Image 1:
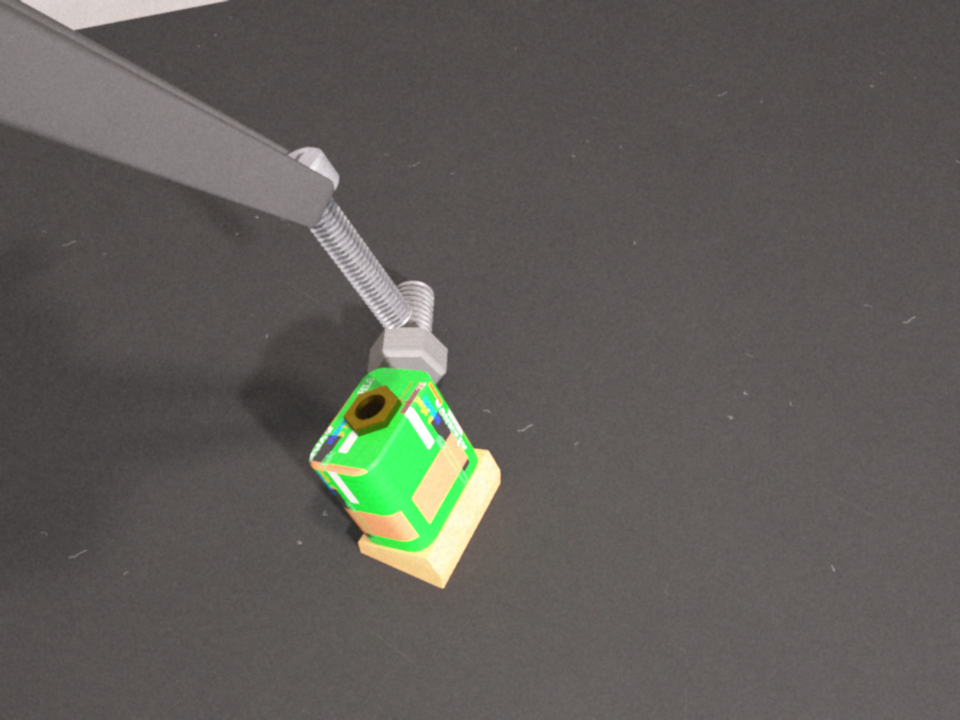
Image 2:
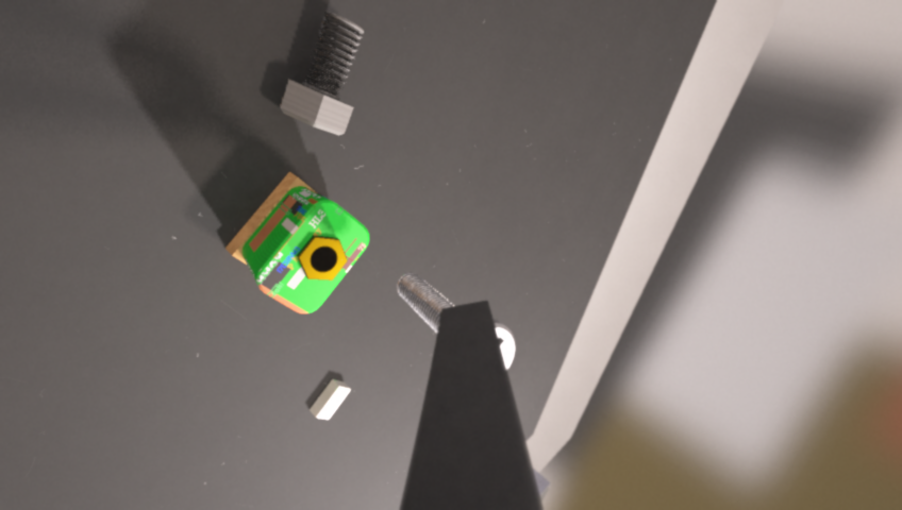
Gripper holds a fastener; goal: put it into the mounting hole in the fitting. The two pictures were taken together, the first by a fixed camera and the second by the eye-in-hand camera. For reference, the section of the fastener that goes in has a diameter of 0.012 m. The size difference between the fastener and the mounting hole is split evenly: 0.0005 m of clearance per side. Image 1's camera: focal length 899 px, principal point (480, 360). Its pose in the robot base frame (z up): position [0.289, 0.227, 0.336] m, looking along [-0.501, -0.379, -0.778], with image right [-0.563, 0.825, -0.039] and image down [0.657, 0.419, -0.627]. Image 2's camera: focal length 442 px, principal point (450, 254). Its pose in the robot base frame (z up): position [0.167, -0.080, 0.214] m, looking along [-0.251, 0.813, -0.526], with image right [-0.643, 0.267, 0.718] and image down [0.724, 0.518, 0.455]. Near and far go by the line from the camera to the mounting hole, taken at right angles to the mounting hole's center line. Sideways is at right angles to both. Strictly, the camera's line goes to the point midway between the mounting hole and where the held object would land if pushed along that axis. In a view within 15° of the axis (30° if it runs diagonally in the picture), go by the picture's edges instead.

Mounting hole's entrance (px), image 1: (370, 406)
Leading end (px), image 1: (398, 318)
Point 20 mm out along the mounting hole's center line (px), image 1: (344, 369)
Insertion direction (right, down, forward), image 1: [0.38, 0.70, 0.60]
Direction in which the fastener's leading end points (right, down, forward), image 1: [0.45, 0.65, 0.61]
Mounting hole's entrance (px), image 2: (324, 259)
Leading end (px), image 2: (408, 284)
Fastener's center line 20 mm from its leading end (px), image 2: (427, 302)
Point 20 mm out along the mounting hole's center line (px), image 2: (337, 271)
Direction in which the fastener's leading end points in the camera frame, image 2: [-0.46, -0.29, 0.84]
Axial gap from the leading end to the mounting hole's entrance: 33 mm
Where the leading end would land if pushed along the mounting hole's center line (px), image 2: (379, 263)
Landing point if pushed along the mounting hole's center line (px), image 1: (437, 384)
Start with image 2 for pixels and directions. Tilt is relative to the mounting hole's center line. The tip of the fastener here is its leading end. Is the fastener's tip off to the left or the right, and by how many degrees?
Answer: The right, 5°
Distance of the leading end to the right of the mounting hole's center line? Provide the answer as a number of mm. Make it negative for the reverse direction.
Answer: 27
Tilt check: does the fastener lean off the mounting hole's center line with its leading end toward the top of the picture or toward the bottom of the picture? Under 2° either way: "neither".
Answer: neither
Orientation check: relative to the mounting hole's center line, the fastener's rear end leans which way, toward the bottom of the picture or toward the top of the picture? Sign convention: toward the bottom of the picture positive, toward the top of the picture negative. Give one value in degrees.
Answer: 1
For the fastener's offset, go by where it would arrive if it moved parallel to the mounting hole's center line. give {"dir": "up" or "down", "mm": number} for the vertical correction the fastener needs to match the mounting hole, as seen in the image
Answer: {"dir": "up", "mm": 7}
